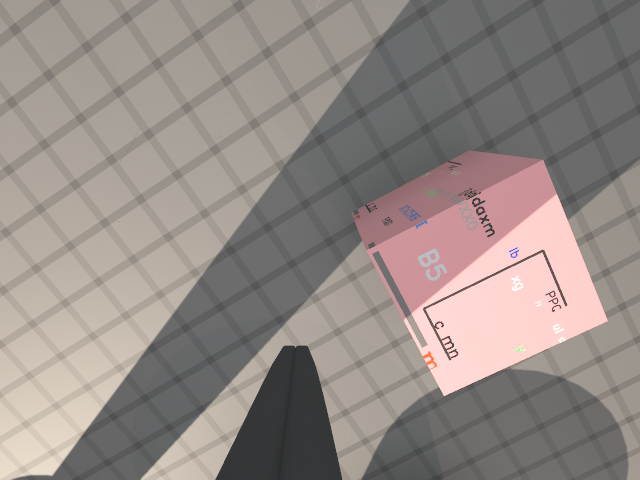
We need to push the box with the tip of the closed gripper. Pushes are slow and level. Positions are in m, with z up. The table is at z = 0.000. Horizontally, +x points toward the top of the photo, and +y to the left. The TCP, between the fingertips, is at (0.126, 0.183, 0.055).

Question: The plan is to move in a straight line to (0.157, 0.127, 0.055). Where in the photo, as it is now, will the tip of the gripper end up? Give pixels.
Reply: (428, 291)

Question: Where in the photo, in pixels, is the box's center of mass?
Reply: (458, 257)

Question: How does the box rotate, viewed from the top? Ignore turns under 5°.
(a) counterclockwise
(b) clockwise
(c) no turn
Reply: c
